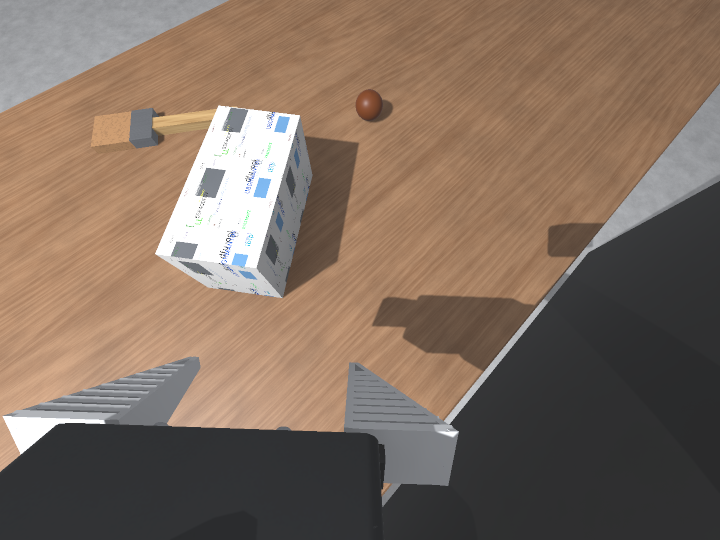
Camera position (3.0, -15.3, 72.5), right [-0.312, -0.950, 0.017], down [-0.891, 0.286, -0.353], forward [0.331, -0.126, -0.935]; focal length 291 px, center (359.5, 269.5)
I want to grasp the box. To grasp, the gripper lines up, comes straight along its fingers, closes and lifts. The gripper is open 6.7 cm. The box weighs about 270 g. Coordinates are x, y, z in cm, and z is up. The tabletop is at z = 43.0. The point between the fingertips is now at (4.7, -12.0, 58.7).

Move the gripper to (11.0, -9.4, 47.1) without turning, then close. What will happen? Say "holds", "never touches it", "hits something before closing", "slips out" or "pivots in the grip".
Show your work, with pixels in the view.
Open fingertips: (225, 308) and (301, 311)
Their height above the table: 4.1 cm
Way in: clear.
Between the pads: nothing. They close 2.6 cm to the side of it.
Answer: never touches it
